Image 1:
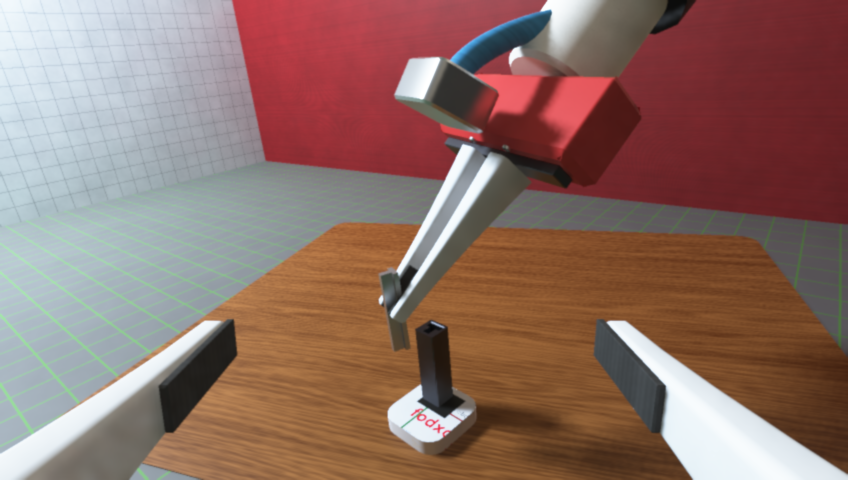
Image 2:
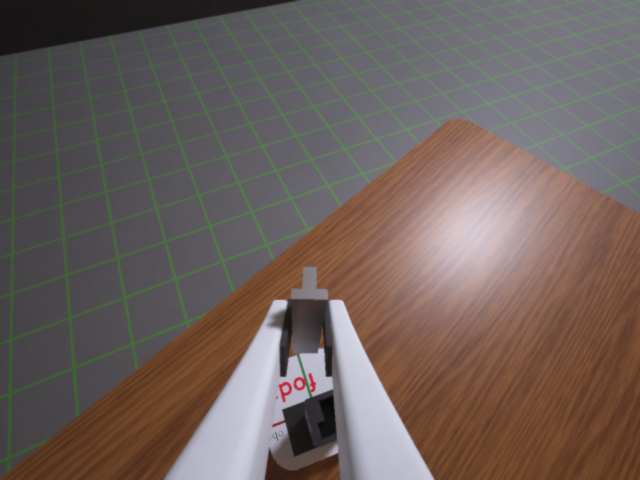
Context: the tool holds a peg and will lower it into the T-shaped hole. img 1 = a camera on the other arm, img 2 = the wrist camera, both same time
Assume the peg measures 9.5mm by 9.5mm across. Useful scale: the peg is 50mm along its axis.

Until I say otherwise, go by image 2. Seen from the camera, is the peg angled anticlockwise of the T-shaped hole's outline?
No
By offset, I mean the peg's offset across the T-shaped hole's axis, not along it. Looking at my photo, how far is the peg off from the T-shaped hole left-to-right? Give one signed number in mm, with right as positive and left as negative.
-9.4 mm
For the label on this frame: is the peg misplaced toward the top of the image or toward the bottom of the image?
Top
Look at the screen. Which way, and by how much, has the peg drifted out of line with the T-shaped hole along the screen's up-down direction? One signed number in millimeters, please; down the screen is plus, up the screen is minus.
-25.7 mm
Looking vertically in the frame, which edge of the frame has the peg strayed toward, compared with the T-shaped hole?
The top edge
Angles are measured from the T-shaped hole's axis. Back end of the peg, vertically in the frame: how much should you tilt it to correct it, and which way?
2°, down
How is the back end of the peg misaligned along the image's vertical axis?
Tilted up
